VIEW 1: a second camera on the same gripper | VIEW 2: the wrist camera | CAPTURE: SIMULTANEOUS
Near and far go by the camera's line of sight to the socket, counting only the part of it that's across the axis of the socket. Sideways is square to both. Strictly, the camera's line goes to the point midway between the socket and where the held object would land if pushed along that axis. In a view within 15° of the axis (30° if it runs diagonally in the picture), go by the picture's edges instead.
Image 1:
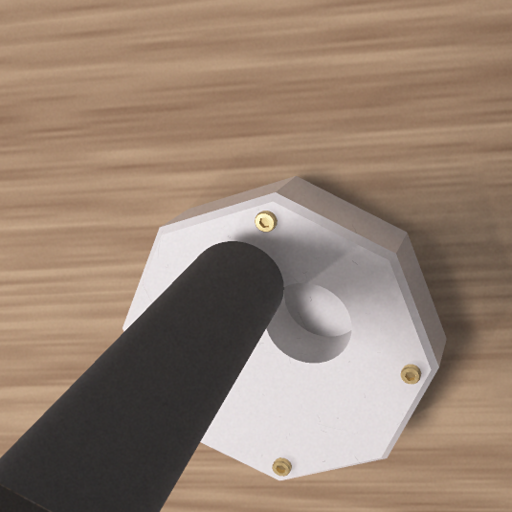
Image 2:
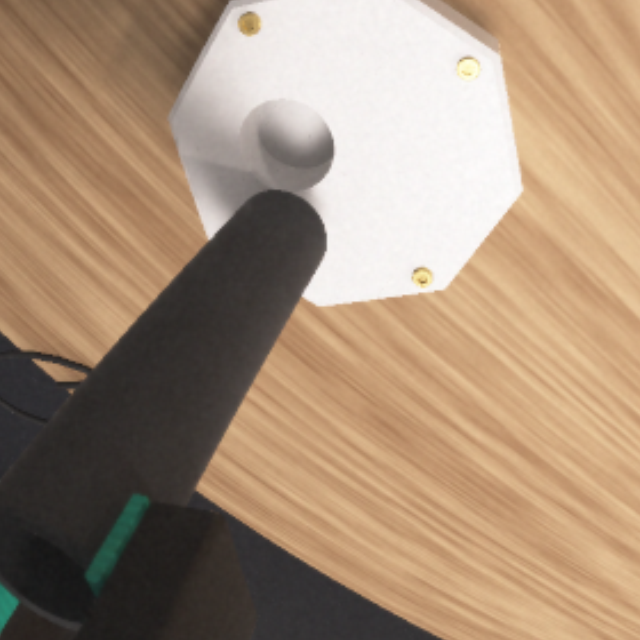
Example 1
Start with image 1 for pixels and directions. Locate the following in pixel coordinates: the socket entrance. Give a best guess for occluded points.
(308, 323)
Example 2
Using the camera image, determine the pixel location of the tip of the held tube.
(237, 284)
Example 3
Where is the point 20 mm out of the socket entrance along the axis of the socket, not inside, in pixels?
(283, 360)
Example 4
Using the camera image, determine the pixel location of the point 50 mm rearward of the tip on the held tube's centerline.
(158, 387)
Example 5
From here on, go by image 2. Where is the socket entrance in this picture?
(286, 146)
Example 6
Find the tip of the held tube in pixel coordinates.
(280, 235)
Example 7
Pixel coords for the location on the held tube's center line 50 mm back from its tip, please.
(209, 332)
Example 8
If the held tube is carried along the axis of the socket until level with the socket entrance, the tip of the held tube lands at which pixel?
(287, 223)
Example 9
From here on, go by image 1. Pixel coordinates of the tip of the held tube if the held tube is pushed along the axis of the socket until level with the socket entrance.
(248, 273)
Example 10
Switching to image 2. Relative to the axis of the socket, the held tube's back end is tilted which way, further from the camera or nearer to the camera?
Nearer
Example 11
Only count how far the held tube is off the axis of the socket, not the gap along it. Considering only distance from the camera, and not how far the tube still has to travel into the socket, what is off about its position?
It is too far from the camera
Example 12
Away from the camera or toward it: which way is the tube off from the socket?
away
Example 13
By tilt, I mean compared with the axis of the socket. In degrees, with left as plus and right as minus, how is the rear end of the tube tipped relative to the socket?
+6°
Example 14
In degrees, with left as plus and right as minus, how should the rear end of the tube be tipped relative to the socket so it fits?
-6°
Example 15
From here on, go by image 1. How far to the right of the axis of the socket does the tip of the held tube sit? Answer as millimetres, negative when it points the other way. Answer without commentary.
-22
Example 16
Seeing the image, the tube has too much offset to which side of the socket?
The left
